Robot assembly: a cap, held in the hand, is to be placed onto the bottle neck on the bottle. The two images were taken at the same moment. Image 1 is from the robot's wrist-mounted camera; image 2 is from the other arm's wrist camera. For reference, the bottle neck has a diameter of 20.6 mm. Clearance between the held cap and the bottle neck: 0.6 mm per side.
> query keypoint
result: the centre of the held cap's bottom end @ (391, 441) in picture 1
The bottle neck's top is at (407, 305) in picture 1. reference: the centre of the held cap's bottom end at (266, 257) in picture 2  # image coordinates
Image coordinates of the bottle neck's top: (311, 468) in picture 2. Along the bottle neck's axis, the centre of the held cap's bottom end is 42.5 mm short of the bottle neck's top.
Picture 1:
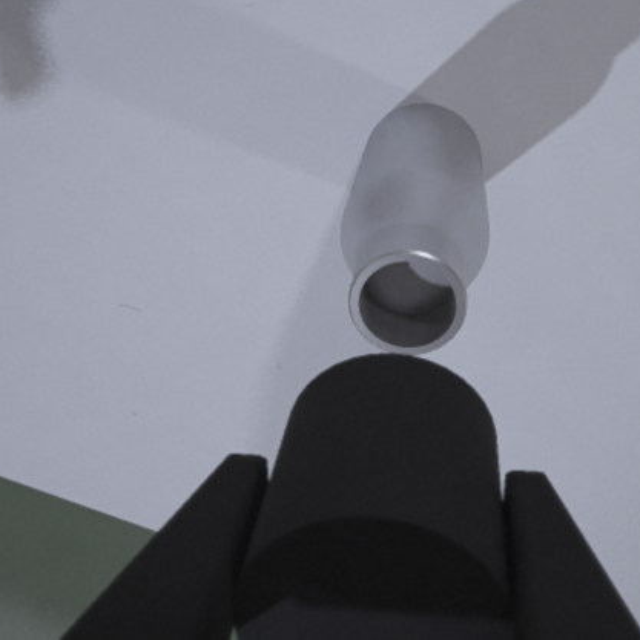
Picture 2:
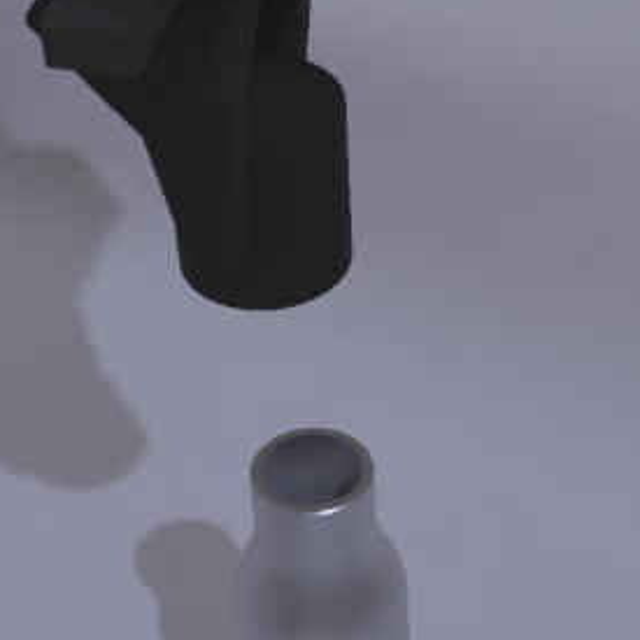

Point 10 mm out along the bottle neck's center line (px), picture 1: (404, 335)
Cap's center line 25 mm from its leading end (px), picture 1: (372, 616)
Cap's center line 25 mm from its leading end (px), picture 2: (253, 110)
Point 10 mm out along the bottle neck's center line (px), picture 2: (308, 424)
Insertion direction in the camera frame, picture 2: [0.02, 0.68, 0.73]
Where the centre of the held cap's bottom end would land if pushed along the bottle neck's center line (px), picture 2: (284, 464)
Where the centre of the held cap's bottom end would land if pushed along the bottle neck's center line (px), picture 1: (409, 281)

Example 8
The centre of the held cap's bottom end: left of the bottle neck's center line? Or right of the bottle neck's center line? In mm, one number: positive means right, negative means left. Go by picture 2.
-4.4

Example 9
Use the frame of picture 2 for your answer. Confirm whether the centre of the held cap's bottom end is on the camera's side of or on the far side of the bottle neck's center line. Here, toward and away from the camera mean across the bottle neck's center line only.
Far side

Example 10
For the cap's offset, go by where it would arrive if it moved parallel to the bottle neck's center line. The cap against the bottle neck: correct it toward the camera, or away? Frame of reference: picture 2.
toward the camera
